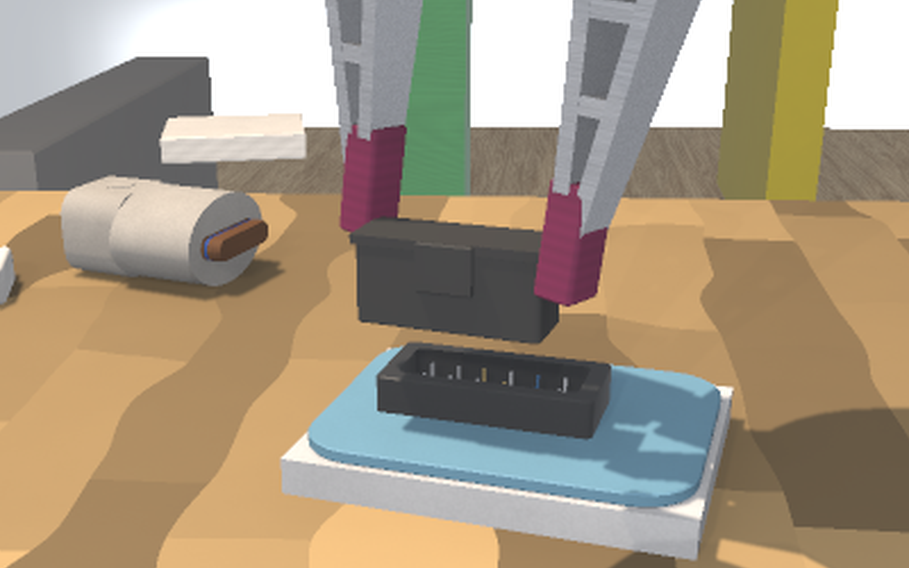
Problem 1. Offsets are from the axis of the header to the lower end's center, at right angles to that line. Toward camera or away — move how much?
13.1 mm away from the camera.
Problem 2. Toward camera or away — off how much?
13.1 mm toward the camera.
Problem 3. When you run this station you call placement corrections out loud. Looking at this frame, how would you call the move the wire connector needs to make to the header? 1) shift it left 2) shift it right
2
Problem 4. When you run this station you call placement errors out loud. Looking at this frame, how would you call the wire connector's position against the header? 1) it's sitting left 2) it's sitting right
1
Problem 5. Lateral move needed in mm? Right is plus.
7.9 mm
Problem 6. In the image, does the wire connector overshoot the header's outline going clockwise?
Yes.
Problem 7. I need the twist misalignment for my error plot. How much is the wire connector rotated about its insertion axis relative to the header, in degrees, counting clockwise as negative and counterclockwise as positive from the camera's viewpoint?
-3.3°
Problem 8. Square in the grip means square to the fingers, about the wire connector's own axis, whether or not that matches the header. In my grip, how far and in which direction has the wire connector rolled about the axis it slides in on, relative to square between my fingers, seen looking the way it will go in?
18.1° counterclockwise
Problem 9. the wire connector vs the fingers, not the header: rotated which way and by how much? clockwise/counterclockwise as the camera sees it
counterclockwise, 18.1°
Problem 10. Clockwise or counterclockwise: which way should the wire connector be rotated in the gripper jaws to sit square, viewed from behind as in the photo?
Clockwise
